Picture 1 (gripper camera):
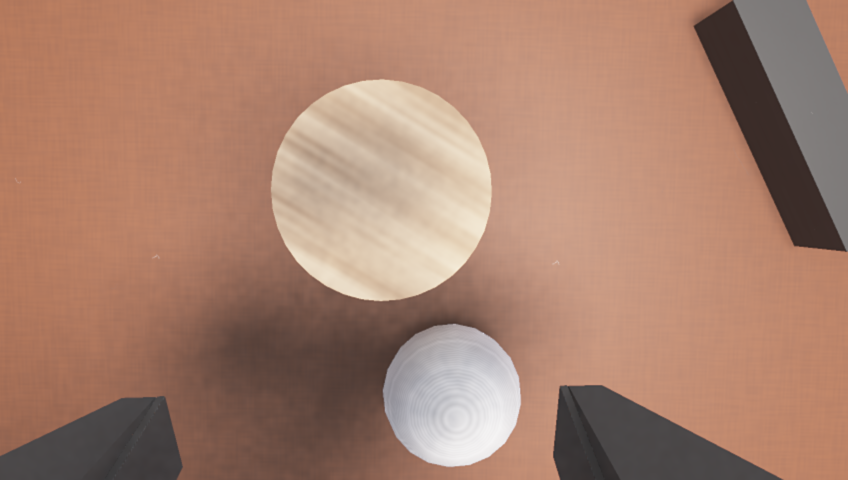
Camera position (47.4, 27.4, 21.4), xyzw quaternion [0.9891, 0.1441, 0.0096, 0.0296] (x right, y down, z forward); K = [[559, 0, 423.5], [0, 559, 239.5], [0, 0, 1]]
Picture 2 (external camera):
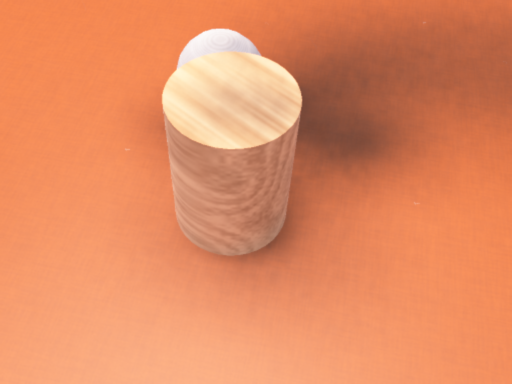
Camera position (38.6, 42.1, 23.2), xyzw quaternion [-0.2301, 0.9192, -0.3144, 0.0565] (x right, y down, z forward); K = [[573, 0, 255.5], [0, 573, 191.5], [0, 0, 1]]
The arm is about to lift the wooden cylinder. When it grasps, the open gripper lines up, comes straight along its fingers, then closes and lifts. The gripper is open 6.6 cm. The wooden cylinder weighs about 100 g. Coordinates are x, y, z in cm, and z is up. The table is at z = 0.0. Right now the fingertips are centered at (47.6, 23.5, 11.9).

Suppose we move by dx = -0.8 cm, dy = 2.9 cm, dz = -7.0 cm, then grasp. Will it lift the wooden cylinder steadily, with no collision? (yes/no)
yes

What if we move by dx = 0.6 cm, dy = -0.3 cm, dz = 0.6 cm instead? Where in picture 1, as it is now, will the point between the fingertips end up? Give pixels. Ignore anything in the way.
(391, 468)
